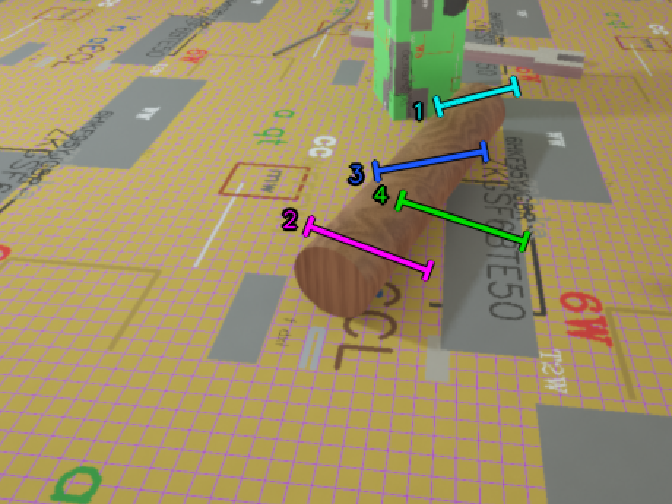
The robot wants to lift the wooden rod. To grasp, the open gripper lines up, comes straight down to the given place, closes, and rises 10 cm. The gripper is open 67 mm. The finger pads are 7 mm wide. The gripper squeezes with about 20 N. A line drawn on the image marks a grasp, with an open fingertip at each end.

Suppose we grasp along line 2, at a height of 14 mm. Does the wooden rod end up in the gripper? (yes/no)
yes
